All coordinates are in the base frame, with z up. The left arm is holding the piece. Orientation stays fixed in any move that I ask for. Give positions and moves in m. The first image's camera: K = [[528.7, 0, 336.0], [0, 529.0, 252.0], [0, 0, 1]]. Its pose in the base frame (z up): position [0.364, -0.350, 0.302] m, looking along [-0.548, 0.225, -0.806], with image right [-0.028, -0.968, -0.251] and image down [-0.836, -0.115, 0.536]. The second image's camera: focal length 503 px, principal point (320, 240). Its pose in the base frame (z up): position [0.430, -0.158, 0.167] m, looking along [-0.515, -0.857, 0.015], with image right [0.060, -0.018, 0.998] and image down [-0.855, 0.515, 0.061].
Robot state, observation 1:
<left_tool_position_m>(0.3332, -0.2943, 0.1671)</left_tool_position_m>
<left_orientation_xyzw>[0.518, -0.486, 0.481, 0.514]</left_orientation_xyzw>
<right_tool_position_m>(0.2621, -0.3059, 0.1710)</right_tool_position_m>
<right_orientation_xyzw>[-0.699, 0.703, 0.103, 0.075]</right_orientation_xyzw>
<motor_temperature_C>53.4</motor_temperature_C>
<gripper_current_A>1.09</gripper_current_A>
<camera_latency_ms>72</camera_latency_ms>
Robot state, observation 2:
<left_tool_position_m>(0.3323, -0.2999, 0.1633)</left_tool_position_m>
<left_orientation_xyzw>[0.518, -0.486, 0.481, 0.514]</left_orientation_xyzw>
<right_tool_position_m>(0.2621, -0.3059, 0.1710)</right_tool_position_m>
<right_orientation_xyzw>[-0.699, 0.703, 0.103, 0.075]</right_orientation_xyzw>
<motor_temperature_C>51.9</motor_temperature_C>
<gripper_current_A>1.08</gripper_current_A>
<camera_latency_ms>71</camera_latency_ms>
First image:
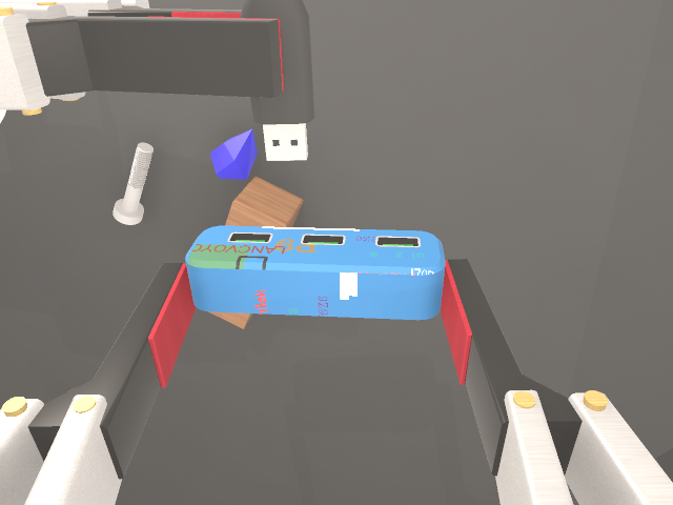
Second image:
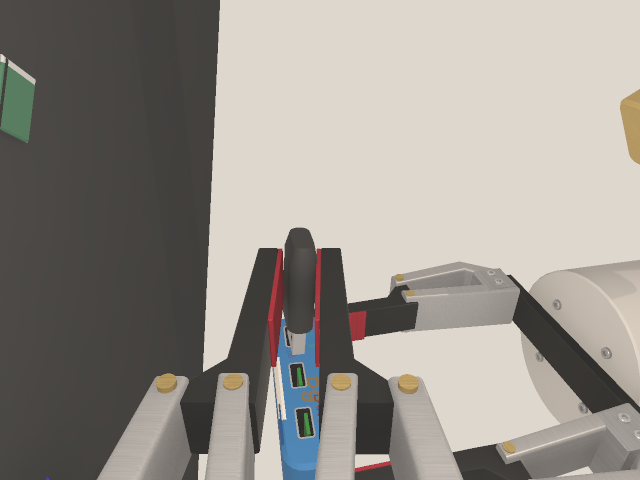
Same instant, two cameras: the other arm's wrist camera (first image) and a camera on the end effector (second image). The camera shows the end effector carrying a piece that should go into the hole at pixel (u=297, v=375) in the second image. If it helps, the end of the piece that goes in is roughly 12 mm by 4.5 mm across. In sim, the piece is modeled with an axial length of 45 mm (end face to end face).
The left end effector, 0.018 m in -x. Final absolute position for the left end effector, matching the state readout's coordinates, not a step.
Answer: (0.3143, -0.2999, 0.1633)
